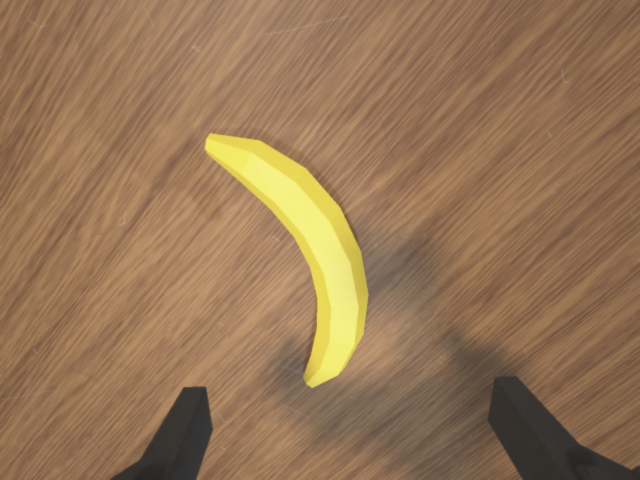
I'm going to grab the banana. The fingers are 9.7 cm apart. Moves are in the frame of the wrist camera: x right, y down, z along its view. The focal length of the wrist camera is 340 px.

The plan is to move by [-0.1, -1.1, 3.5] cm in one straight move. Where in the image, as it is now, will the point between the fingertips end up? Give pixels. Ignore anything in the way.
[342, 341]

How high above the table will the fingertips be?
6.5 cm

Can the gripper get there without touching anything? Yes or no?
Yes
